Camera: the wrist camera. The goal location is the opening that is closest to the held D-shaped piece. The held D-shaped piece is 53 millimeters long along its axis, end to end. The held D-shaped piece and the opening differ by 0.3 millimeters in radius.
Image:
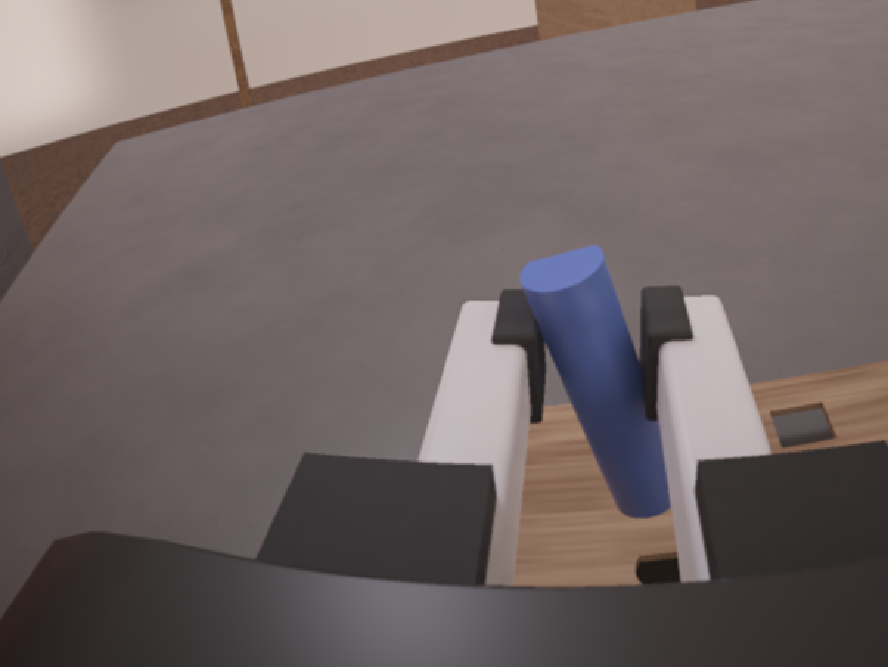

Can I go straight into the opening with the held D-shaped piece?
Not yet. Tilt the held D-shaped piece's rear end 10.0 deg right, pivoting on its tip. Shift the held D-shaped piece 2.5 mm right. Then push it straight in.
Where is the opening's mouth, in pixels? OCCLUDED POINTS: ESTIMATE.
(666, 567)
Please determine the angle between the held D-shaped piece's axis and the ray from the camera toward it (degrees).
41.3 deg
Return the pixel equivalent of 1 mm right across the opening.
4.7
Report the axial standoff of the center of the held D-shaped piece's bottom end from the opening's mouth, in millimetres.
26.0 mm
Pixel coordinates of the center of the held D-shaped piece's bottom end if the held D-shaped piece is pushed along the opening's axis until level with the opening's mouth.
(654, 568)
